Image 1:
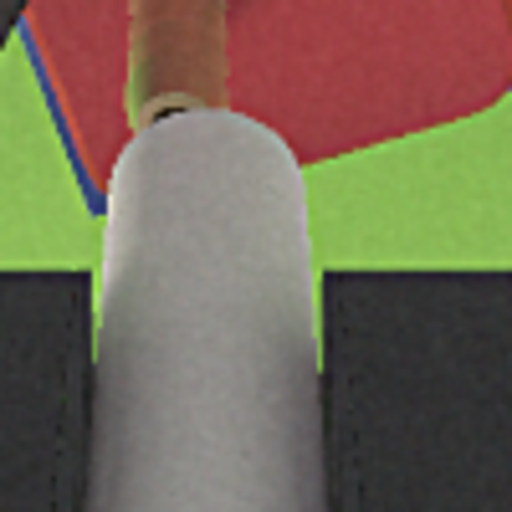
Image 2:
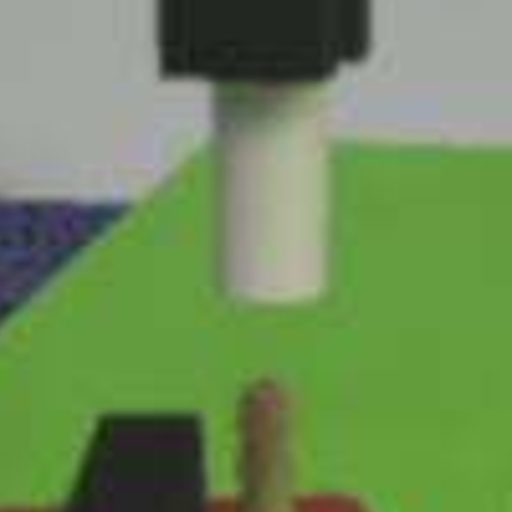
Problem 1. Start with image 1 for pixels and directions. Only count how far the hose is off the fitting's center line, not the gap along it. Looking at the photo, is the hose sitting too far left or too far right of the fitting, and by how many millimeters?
Too far right, 2.2 mm
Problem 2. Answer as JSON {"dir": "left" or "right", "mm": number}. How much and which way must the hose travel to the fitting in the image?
{"dir": "left", "mm": 2.2}
